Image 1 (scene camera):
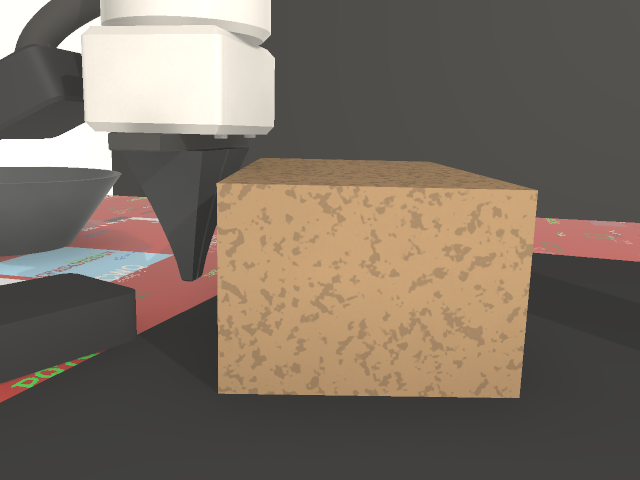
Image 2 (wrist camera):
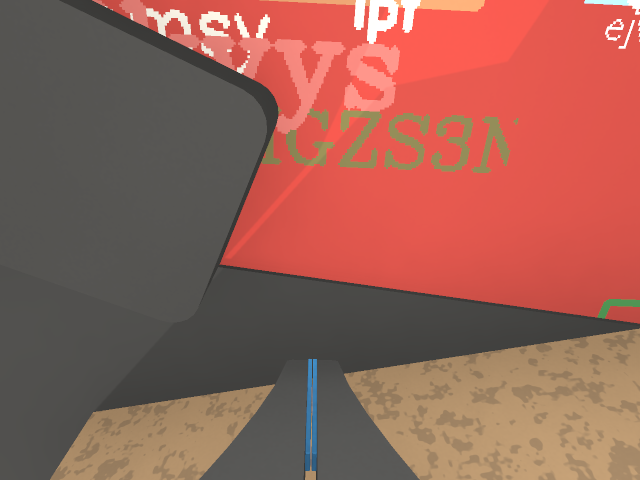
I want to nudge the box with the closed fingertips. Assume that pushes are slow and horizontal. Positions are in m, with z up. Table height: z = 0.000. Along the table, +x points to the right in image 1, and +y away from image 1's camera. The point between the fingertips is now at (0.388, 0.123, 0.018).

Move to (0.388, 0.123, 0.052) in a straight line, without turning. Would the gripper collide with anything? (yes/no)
no
